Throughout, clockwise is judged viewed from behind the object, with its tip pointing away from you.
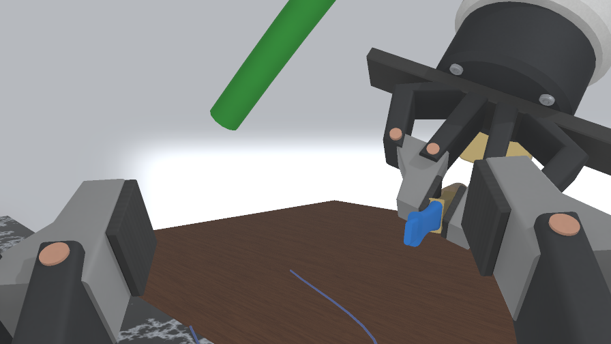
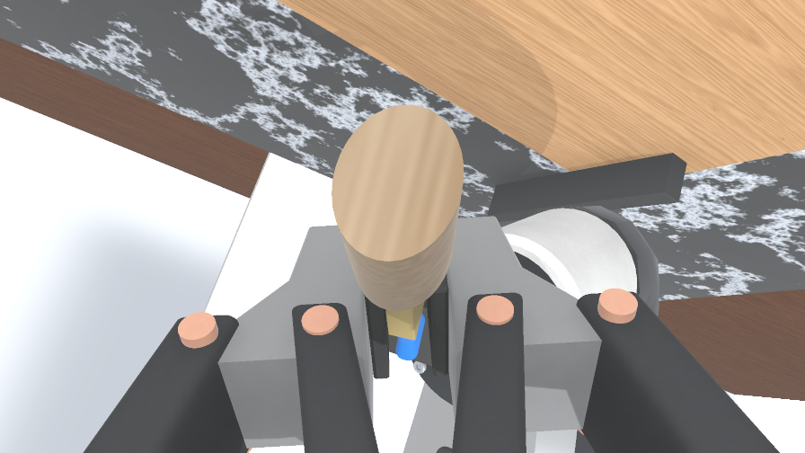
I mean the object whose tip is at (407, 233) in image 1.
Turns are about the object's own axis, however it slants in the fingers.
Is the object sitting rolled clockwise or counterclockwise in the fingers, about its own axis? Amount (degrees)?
16 degrees clockwise
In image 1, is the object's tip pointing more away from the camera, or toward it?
Toward
